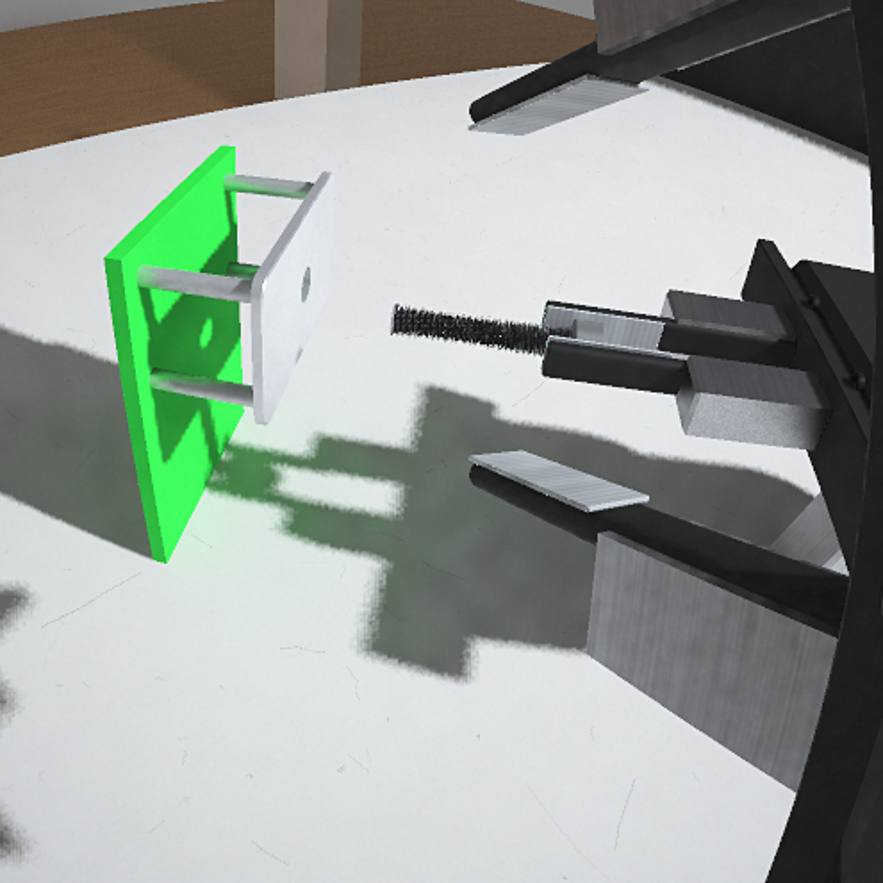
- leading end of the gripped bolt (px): [392, 318]
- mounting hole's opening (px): [306, 285]
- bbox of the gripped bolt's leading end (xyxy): [389, 302, 394, 334]
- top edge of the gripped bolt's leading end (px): [394, 302]
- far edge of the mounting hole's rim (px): [309, 285]
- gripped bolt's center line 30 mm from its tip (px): [518, 337]
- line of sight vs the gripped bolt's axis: 85°
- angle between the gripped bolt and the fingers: 0°
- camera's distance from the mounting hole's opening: 18.9 cm
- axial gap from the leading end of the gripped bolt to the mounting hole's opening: 23.5 mm
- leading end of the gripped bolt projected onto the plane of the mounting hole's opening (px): [295, 304]
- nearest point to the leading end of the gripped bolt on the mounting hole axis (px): [398, 298]
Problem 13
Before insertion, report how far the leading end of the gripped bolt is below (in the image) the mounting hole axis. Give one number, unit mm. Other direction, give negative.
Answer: +5.1
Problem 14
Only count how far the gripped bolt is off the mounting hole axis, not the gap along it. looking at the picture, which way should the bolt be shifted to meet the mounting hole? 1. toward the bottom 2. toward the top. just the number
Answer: 2
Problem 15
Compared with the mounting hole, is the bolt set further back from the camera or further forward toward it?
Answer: Further forward
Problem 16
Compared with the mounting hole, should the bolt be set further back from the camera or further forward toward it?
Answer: Further back
